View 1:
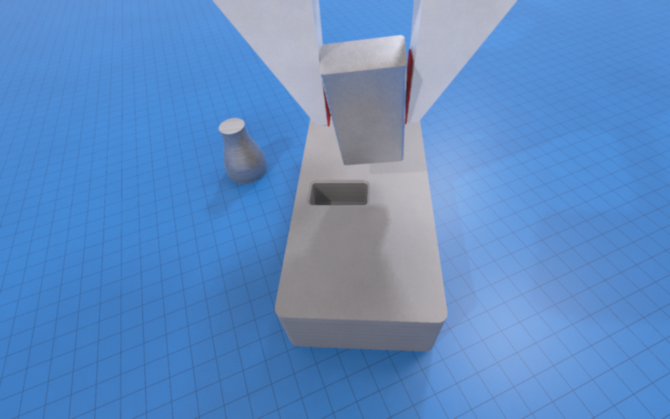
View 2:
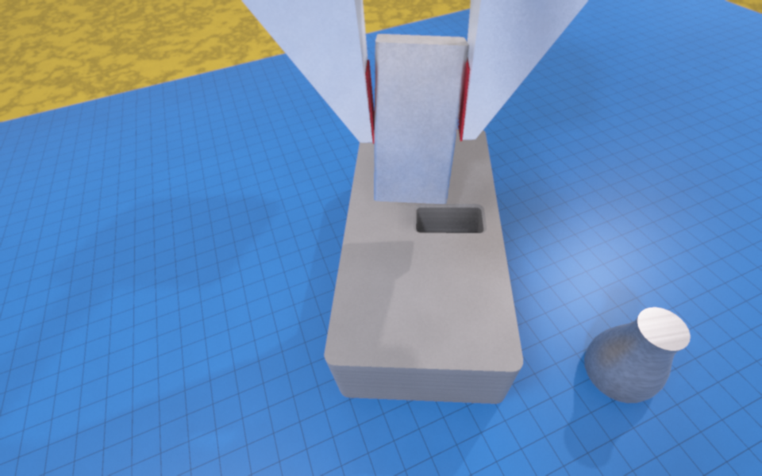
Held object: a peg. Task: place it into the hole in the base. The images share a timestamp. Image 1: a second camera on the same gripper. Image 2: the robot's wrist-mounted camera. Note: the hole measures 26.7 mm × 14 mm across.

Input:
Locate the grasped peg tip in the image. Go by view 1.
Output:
[372, 150]
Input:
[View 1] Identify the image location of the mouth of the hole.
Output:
[338, 192]
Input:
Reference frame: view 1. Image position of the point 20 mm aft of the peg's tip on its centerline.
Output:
[369, 120]
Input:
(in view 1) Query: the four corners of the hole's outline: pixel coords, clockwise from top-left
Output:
[312, 181], [367, 181], [367, 204], [308, 203]
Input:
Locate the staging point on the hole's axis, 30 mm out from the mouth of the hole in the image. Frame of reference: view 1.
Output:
[333, 141]
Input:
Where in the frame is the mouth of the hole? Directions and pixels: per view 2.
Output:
[449, 218]
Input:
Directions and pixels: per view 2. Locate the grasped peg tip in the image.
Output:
[410, 193]
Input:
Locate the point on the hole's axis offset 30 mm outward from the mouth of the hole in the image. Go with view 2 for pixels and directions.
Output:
[454, 159]
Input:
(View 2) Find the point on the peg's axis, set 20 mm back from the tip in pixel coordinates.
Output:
[414, 140]
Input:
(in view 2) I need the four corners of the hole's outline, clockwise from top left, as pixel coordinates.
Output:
[416, 205], [481, 205], [484, 231], [415, 231]
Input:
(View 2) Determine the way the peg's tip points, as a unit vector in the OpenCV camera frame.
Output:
[-0.03, 0.80, 0.60]
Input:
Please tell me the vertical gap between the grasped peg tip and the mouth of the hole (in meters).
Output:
0.0199 m
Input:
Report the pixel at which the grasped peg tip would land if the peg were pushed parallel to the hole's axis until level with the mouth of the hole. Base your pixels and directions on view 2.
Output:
[410, 229]
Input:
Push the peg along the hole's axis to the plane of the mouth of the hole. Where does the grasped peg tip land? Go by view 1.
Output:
[372, 182]
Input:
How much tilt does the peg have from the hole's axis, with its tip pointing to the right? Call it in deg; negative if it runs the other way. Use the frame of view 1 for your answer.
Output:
5
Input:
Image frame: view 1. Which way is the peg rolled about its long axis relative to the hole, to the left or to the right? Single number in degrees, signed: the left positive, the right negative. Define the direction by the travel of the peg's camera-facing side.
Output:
-2
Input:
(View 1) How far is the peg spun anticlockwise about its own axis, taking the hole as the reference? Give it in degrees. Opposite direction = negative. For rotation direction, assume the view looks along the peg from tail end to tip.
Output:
2
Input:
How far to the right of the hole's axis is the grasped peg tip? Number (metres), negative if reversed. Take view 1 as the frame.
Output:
0.0157
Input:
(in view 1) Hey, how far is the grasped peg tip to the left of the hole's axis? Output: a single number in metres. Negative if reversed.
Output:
-0.0157
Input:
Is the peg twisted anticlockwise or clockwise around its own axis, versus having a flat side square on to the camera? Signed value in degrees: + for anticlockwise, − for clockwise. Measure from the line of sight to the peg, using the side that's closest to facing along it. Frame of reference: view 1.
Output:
-3
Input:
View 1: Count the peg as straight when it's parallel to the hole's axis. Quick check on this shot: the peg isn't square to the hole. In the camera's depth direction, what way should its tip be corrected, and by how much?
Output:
Toward the camera, 14°
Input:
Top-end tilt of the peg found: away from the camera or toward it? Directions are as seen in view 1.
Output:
The top end is tilted 14° toward the camera.
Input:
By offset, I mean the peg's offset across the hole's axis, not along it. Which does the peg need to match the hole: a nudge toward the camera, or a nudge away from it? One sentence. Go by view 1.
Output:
It needs a nudge toward the camera.
